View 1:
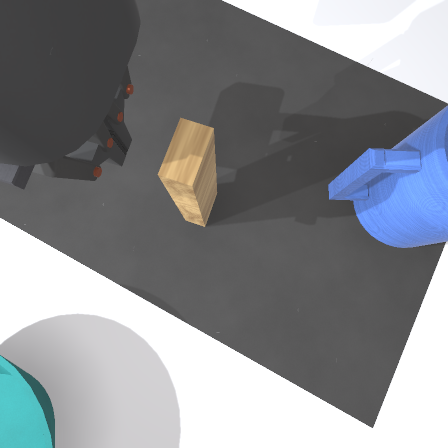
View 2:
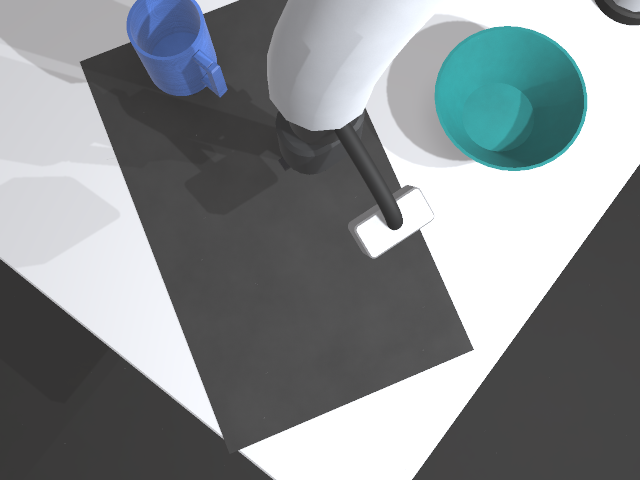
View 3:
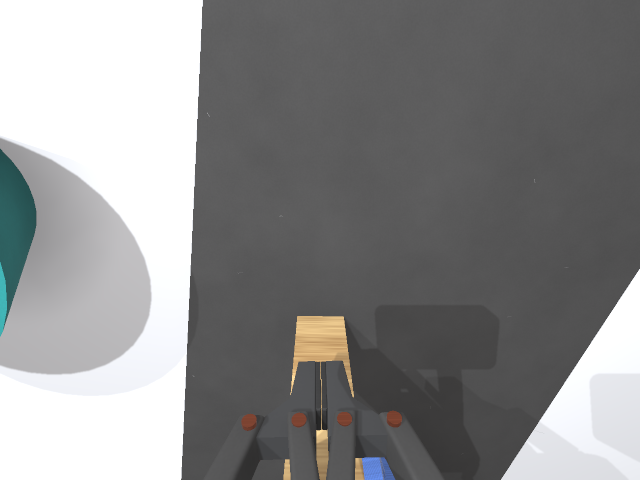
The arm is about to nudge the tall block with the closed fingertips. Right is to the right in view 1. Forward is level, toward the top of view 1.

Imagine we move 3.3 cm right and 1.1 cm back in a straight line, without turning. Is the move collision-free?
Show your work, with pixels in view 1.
Path of the gripper's tip: (118, 150) to (177, 168)
Height above the table: 8.1 cm to 8.1 cm
After 2.6 cm, a finger hits the tall block at (158, 175).
Answer: No.
